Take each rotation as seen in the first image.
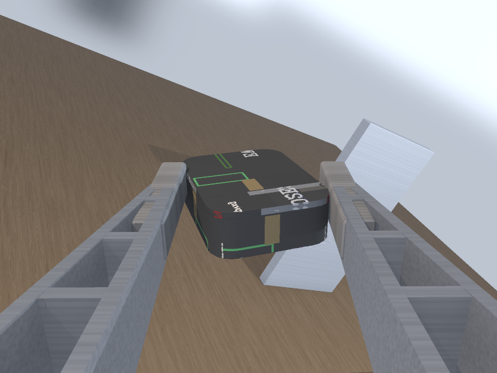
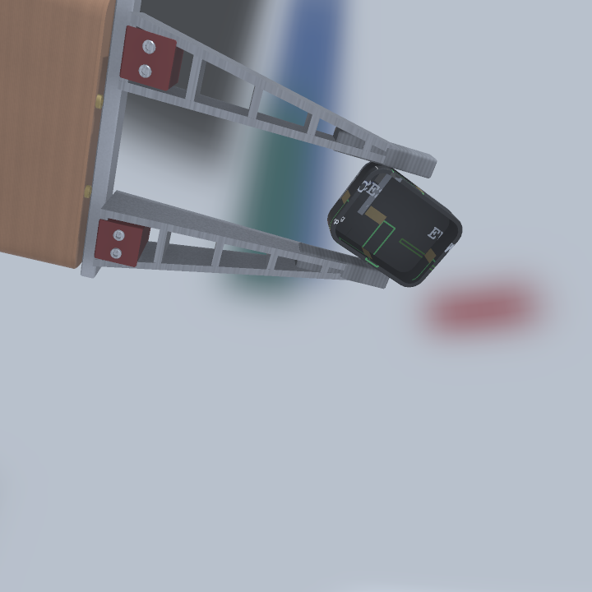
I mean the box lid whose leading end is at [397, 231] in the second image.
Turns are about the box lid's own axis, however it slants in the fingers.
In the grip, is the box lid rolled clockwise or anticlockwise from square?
Anticlockwise
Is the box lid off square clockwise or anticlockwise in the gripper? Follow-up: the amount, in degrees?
19 deg anticlockwise
